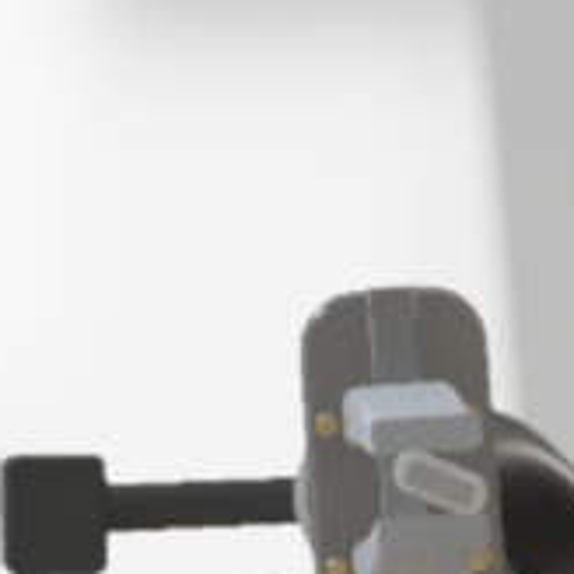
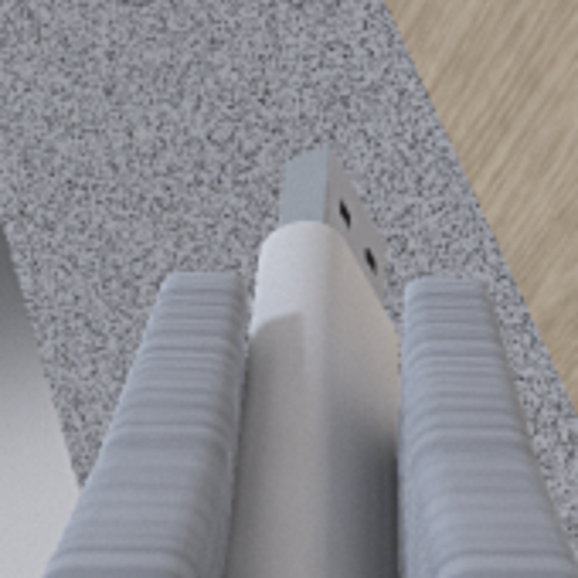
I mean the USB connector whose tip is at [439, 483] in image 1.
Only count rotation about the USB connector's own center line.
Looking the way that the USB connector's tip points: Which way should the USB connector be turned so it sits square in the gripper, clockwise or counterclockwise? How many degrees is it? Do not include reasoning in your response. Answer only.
clockwise, 27°
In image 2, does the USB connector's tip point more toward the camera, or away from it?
away
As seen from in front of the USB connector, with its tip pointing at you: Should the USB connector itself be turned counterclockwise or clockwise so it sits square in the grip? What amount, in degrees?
counterclockwise, 27°
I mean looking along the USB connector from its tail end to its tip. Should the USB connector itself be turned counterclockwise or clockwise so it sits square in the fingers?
clockwise
